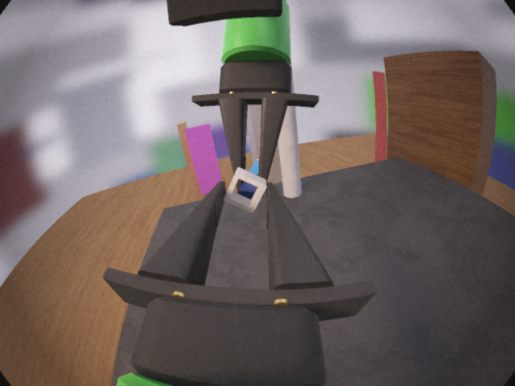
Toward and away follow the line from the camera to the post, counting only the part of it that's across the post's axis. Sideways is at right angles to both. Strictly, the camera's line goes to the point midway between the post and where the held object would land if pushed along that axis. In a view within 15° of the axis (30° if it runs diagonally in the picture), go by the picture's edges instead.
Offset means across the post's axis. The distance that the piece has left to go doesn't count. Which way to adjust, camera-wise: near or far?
Far.
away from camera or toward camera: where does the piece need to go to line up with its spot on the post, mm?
away from camera, 9.1 mm
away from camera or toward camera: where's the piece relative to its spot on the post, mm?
toward camera, 9.1 mm
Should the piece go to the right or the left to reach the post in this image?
The right
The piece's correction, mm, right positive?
4.5 mm
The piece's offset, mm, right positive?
-4.5 mm
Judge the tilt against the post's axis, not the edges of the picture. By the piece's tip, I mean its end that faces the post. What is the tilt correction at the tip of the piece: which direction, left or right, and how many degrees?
Right, 6.5°
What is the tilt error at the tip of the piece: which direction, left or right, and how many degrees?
Left, 6.5°
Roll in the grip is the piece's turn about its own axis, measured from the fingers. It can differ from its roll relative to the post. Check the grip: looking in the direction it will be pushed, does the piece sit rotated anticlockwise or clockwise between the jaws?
It sits rotated clockwise between the jaws.
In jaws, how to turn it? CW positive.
-24.2°
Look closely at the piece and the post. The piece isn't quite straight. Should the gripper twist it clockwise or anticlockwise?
anticlockwise
